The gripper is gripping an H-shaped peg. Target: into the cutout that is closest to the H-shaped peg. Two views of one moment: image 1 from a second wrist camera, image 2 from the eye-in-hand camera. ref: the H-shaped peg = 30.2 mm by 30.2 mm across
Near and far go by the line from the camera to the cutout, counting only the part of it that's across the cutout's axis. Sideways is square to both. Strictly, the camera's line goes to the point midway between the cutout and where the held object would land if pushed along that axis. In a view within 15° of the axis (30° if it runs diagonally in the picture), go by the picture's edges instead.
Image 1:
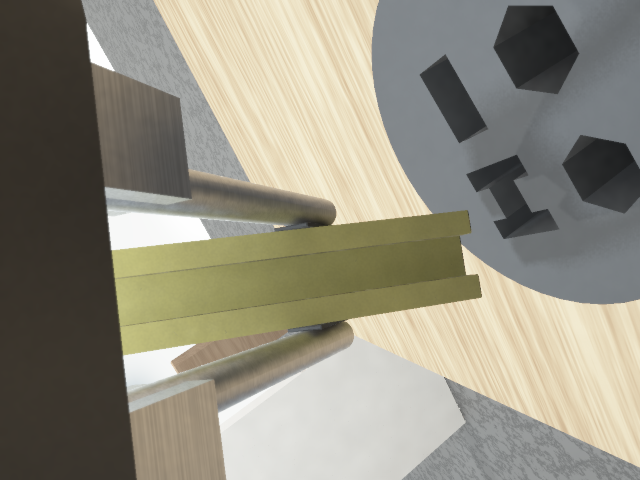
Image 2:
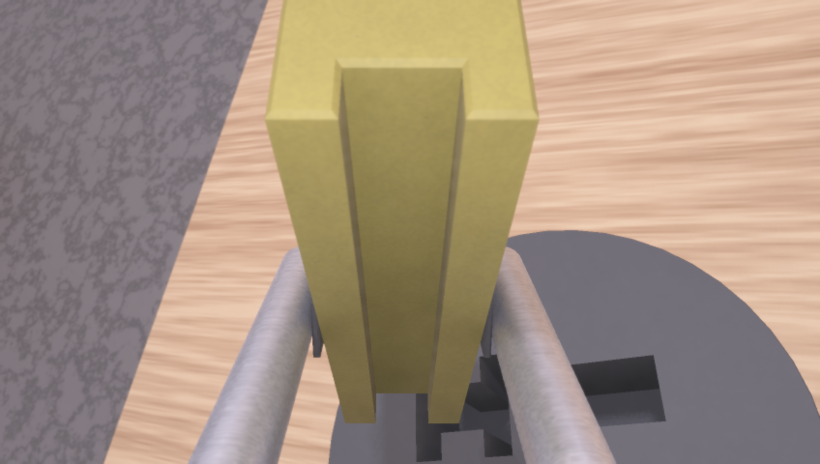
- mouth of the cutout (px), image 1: (509, 200)
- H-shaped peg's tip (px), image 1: (454, 256)
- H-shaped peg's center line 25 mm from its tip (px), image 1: (391, 265)
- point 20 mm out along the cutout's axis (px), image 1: (472, 226)
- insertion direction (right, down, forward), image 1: [0.79, -0.51, 0.33]
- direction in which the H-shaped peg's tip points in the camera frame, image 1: [0.96, -0.11, 0.26]
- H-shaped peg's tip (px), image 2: (402, 369)
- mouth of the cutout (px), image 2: (460, 407)
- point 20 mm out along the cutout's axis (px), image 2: (436, 392)
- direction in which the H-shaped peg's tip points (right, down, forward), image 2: [0.00, 0.54, 0.84]
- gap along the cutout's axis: 30.2 mm
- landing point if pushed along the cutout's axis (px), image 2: (442, 394)
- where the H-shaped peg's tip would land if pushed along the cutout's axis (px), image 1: (509, 215)

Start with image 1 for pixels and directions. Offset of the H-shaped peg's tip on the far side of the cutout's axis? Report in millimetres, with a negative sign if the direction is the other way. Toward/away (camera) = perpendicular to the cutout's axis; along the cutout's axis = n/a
6.1

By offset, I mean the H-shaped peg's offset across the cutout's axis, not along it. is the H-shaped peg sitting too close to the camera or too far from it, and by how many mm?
too far from the camera, 6.1 mm

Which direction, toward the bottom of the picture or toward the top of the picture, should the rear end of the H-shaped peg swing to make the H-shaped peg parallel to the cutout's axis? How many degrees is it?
down, 25.2°
